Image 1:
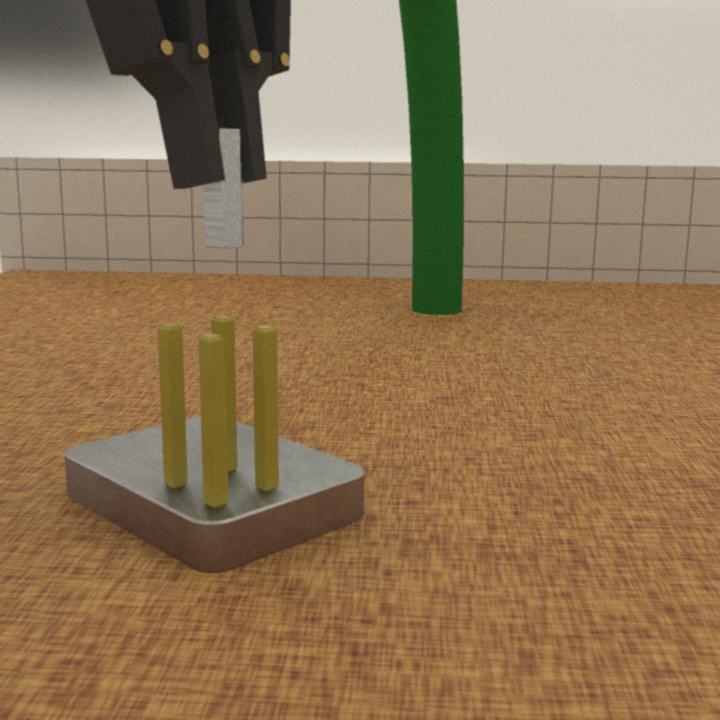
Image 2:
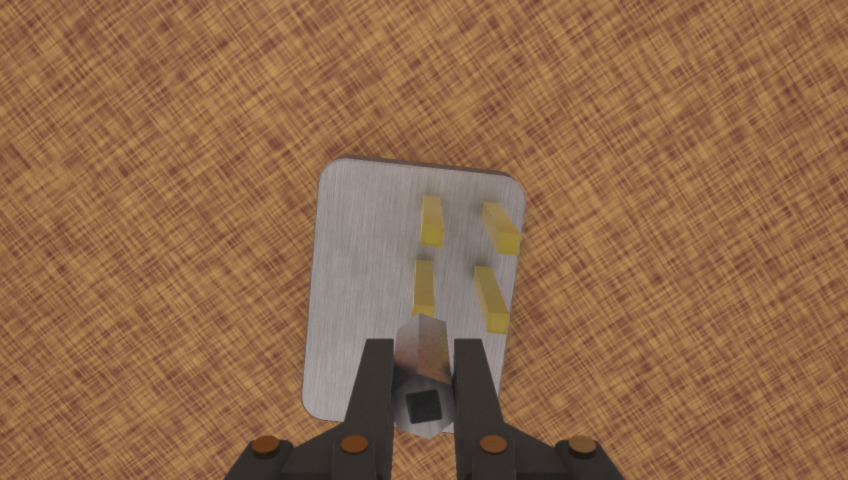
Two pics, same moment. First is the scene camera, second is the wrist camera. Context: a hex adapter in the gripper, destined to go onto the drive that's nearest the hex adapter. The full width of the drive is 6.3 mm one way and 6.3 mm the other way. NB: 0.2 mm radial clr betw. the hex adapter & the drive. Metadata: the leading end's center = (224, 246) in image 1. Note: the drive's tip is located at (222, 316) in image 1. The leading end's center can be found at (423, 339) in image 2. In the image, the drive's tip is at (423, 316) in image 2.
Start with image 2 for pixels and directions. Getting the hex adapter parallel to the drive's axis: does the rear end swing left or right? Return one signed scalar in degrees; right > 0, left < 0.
0
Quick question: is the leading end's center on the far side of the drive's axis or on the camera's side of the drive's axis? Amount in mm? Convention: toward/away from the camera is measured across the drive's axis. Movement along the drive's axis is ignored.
camera's side, 2 mm
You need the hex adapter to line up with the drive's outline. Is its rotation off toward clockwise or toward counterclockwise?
It's off toward counterclockwise.
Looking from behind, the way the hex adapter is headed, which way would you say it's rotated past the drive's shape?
Counterclockwise.
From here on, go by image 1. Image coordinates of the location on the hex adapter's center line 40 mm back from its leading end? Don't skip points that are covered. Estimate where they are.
(222, 129)
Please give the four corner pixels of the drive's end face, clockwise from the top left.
(212, 316), (224, 314), (232, 316), (221, 318)
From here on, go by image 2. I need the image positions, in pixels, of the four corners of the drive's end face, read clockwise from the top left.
(415, 307), (432, 309), (430, 326), (413, 324)
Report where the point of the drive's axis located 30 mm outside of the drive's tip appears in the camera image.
(423, 353)
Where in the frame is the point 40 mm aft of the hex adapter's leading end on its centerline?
(423, 406)
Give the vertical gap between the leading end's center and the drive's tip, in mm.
26 mm
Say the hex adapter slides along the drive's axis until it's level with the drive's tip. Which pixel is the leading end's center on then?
(423, 309)
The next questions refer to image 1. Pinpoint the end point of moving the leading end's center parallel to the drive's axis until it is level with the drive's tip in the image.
(226, 317)
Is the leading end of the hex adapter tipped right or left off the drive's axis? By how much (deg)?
0 degrees
